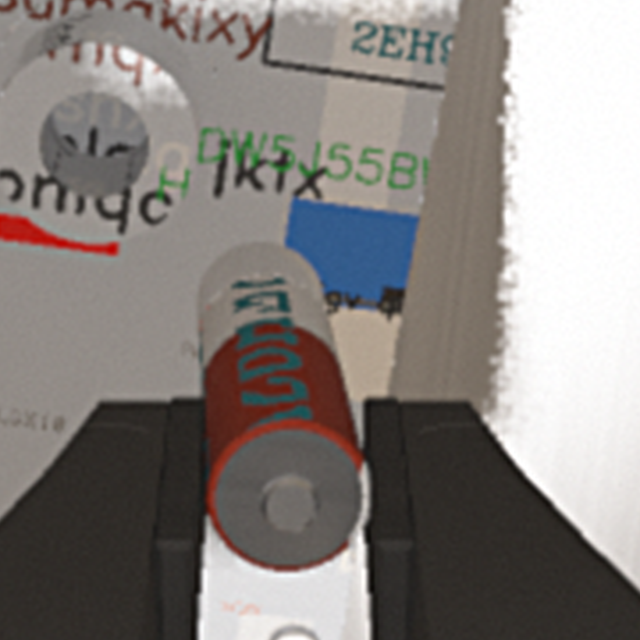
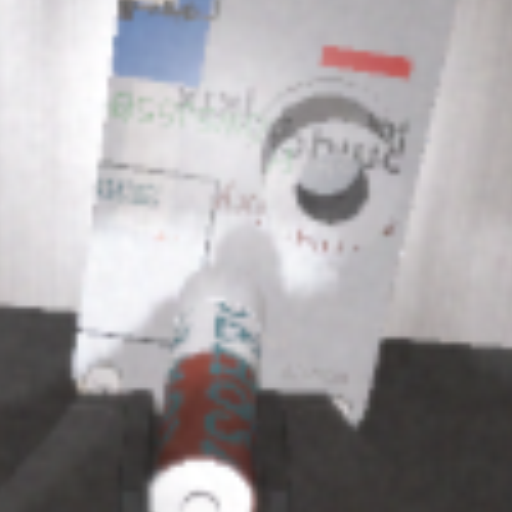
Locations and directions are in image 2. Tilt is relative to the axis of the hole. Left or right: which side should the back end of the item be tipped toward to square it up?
Right
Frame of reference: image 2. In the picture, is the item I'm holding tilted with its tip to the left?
No
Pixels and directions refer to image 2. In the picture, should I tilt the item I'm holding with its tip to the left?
Yes
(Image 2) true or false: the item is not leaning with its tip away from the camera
true
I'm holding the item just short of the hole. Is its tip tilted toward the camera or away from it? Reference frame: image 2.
Toward the camera.
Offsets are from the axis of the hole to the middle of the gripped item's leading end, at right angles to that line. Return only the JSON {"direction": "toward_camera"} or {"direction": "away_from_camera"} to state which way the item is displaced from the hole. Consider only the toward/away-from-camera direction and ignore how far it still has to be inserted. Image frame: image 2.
{"direction": "toward_camera"}
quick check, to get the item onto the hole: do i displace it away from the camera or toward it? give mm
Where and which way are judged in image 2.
away from the camera, 2 mm
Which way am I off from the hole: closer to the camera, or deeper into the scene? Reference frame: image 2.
Closer to the camera.
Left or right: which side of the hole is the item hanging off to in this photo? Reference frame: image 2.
left
